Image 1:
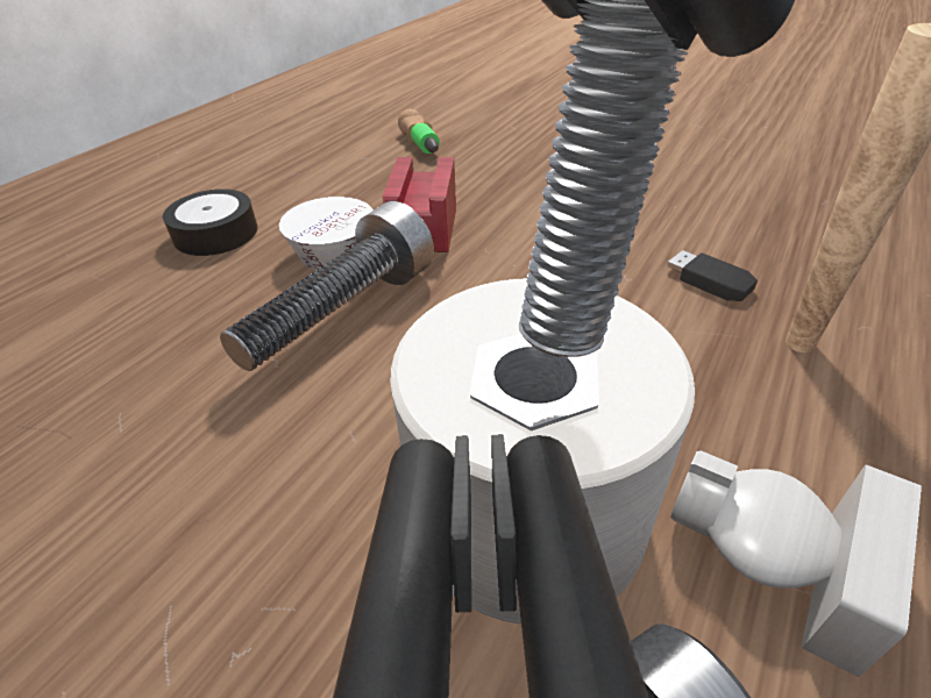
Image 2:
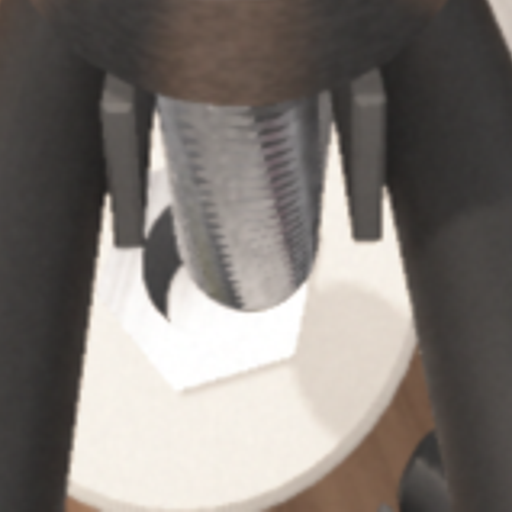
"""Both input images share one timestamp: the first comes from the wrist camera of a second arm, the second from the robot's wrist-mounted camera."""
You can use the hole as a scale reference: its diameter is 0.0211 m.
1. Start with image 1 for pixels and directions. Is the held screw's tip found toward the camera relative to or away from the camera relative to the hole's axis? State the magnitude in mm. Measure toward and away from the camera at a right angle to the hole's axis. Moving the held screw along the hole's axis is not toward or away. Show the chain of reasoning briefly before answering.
Tip at (559, 333), hole at (535, 373)
Gap along the axis ≈ 17.0 mm
Pushed straight in, it lands at (554, 386)
Its miss has a component of 11.4 px toward the camera
Scale that way ≈ 2.81 px/mm
Offset = 11.4 / 2.81 = 4.1 mm
So: toward, 4.1 mm
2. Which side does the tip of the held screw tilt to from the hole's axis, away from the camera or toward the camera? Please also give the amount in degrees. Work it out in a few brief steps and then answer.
If it were straight, the held screw would be seen about 50° from end-on
It's seen about 58° from end-on
Its top leans 58 - 50 = 8° away from the camera, so its tip points toward the camera
So: toward, 8°
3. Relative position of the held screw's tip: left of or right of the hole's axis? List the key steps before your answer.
Tip at (559, 333), hole at (535, 373)
Gap along the axis ≈ 17.0 mm
Pushed straight in, it lands at (554, 386)
Its miss has a component of 20.3 px right
Scale that way ≈ 4.06 px/mm
Offset = 20.3 / 4.06 = 5.0 mm
So: right
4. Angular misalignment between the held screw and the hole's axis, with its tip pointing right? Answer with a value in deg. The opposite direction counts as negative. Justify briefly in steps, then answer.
Tip at (559, 333)
50 mm back along its center line: (615, 101)
If it were straight, that would be at (583, 109)
The difference has a component of 33.0 px right
At about 5.86 px/mm, that's 33.0 / 5.86 = 5.6 mm
Its top leans asin(5.6 / 50) = 6° that way, so its tip points left
So: -6
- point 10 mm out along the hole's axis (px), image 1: (537, 343)
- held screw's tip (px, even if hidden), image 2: (249, 241)
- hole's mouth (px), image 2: (208, 261)
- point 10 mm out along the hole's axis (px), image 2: (205, 252)
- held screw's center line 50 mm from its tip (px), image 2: (244, 89)
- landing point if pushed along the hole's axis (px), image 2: (249, 258)
